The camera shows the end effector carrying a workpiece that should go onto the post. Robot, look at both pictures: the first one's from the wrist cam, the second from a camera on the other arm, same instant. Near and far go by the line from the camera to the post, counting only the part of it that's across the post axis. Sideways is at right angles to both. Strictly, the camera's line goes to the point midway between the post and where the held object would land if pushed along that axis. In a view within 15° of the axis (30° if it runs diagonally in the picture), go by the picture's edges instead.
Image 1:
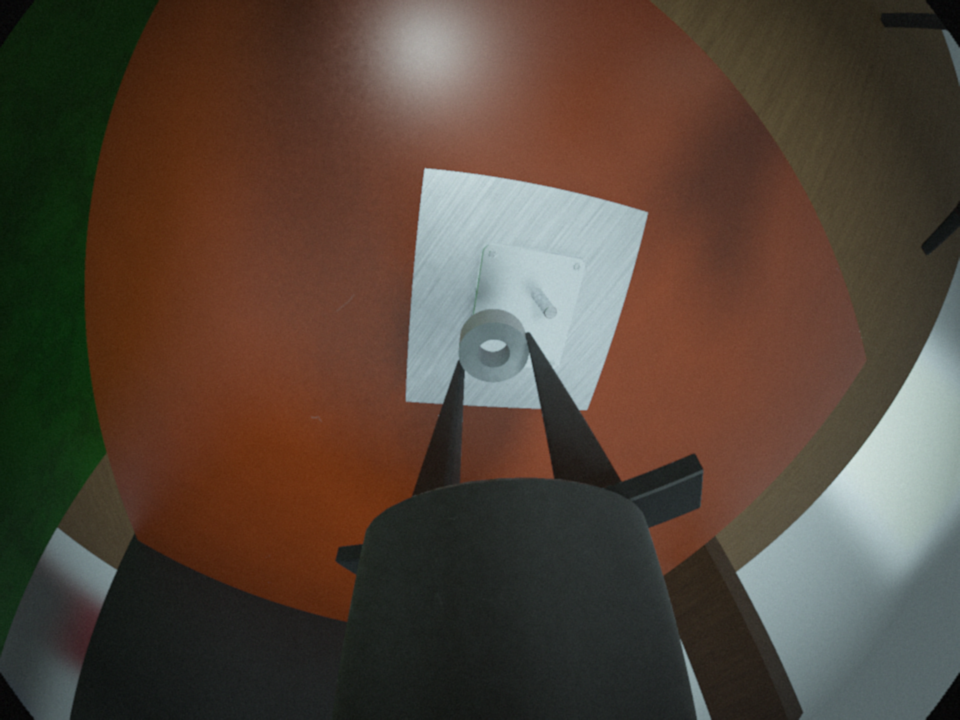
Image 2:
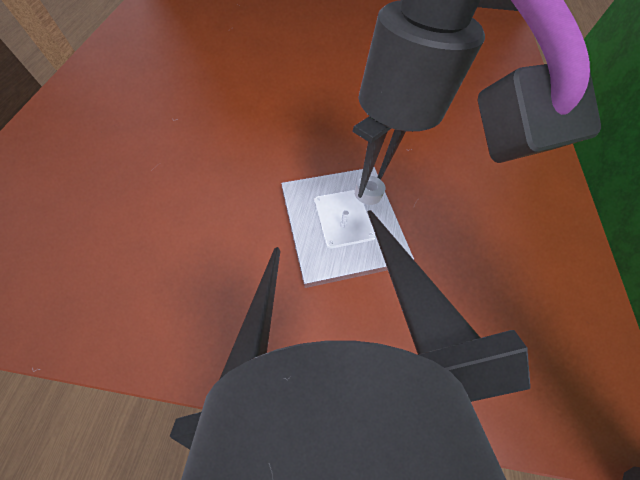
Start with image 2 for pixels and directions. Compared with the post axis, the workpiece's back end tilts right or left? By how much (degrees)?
Right, 2.8 degrees
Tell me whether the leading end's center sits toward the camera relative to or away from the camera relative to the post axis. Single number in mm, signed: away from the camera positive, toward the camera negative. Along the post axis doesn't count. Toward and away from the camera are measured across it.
26
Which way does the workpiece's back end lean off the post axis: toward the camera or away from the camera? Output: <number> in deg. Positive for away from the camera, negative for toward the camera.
6.5
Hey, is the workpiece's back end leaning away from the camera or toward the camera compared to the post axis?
Away
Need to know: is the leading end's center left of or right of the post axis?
Right
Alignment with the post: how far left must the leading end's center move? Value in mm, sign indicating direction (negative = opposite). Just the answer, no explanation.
19
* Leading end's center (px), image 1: [492, 338]
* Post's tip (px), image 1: [550, 312]
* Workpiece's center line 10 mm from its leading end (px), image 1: [493, 349]
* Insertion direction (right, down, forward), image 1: [-0.11, -0.50, 0.86]
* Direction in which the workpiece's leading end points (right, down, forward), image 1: [0.00, -0.55, 0.83]
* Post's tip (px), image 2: [345, 212]
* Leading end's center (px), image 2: [368, 194]
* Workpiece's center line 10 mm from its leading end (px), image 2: [370, 188]
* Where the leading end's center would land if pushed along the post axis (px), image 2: [366, 198]
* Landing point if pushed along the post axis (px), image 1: [490, 330]
